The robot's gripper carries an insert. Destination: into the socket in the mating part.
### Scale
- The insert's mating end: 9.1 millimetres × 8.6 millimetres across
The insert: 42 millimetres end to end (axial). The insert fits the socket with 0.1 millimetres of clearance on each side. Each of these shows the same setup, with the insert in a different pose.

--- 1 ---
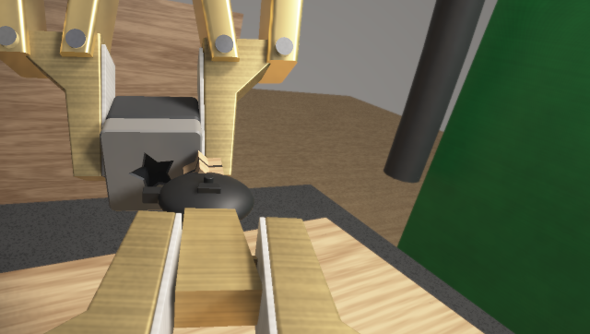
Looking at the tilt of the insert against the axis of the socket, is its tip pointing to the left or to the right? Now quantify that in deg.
0°
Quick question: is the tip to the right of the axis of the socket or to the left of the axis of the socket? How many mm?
Right, 11.6 mm

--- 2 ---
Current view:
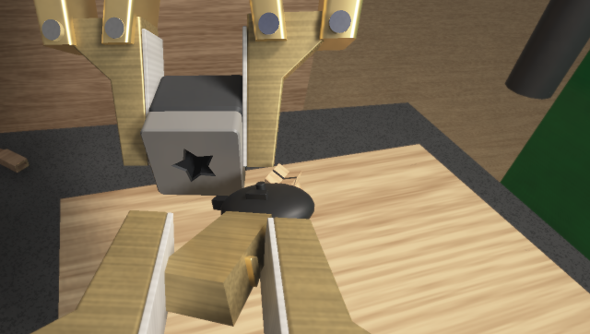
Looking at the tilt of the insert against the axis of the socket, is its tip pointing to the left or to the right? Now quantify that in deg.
Right, 23°
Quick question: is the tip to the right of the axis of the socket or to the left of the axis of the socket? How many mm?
Right, 22.3 mm

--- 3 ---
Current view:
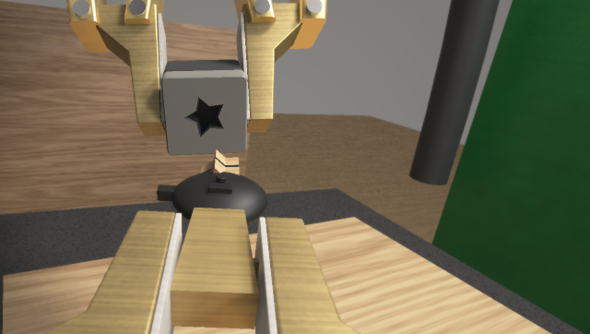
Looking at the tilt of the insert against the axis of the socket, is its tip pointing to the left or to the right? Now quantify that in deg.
Right, 6°
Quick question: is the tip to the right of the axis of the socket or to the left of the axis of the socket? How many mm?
Right, 2.5 mm

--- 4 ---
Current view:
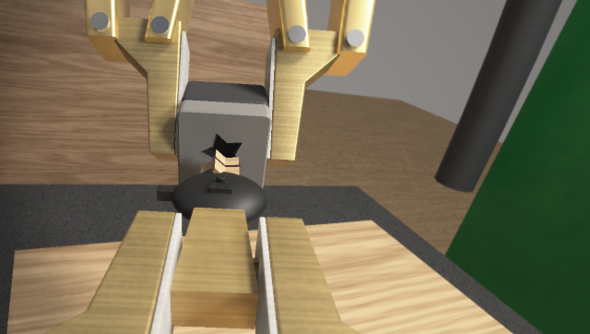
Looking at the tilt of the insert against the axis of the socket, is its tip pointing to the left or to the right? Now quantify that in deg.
0°
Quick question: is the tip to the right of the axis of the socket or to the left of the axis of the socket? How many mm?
0.0 mm
